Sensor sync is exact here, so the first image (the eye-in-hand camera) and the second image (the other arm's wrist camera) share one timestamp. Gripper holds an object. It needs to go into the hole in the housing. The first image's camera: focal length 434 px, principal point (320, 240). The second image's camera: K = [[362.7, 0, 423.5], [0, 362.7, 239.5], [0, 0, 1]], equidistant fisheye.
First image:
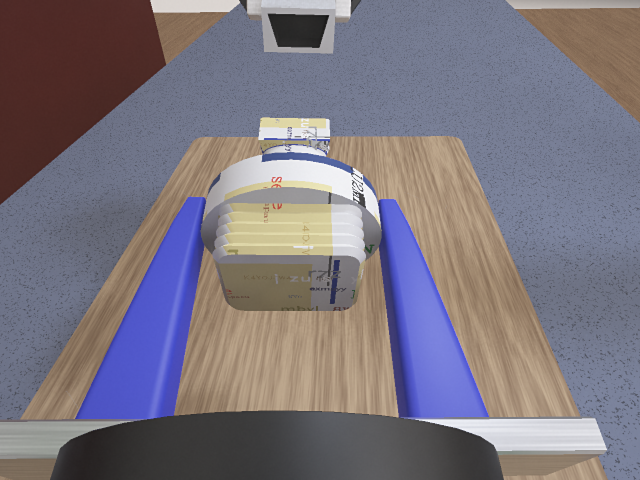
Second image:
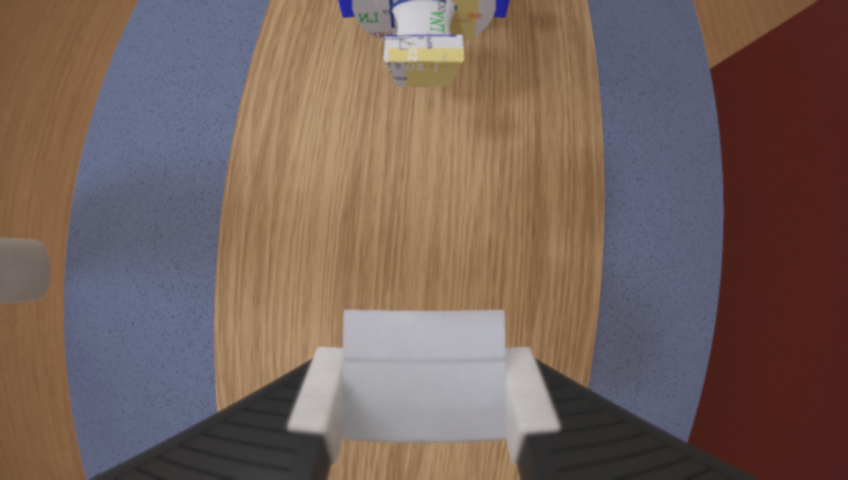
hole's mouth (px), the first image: (298, 31)
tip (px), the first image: (295, 131)
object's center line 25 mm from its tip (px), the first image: (293, 189)
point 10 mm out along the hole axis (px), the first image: (298, 44)
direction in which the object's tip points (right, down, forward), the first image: [-0.01, -0.80, 0.60]
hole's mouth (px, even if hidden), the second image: (424, 315)
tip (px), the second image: (424, 74)
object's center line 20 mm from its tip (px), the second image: (424, 28)
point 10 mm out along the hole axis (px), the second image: (424, 267)
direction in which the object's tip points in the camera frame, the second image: [0.00, 0.96, -0.29]
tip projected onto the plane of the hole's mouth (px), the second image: (424, 315)
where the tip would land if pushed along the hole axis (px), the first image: (298, 31)
